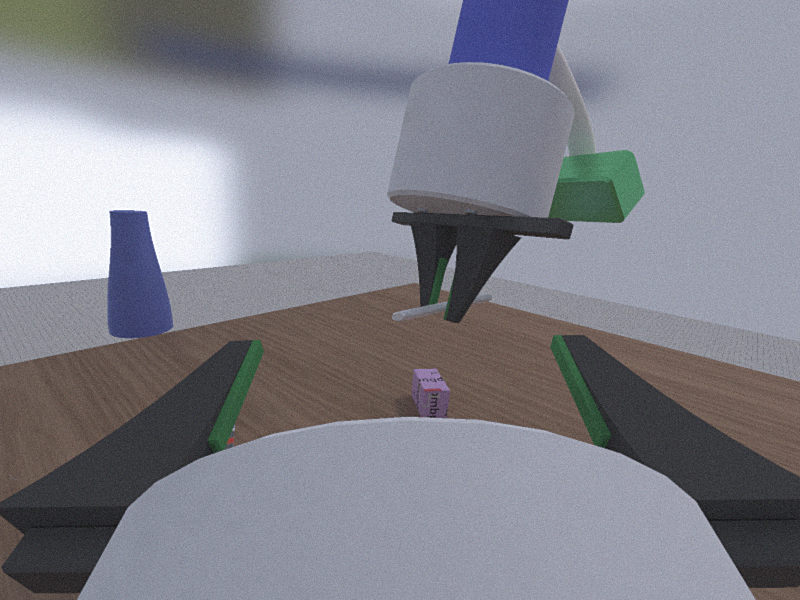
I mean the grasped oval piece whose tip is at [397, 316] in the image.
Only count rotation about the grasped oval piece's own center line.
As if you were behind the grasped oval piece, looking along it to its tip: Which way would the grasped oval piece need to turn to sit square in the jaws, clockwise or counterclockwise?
counterclockwise

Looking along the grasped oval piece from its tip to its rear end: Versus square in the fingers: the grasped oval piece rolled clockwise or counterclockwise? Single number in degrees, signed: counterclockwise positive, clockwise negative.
17

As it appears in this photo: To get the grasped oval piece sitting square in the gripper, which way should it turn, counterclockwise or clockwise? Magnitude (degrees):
clockwise, 17°

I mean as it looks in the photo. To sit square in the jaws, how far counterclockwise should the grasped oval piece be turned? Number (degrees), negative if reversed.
-17
